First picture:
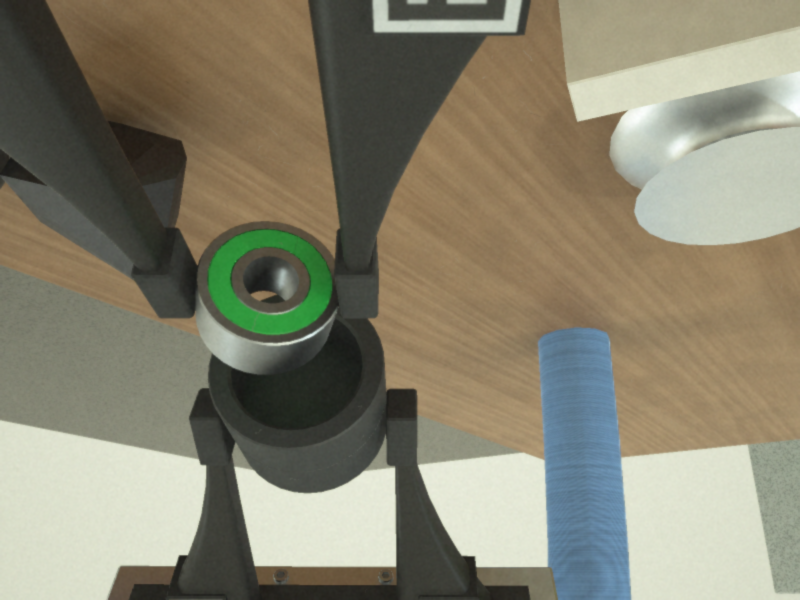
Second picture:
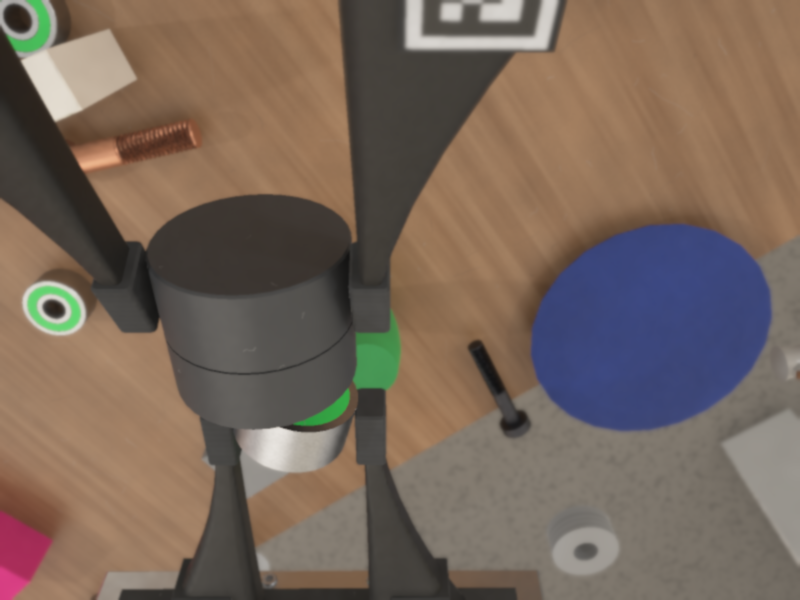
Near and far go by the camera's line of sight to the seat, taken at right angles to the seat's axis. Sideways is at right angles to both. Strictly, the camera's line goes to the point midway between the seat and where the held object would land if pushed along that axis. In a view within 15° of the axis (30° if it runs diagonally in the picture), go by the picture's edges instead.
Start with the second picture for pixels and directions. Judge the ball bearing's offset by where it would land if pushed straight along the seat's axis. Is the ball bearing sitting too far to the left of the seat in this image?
No
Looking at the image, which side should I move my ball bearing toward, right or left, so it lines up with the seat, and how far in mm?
Left, 6.3 mm
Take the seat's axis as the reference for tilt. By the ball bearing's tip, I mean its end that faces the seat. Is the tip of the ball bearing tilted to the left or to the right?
The tip is tilted to the right.
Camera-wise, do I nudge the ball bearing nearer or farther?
nearer
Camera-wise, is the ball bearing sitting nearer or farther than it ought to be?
farther
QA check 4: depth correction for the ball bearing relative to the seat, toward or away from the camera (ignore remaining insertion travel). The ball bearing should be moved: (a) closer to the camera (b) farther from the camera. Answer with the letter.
a
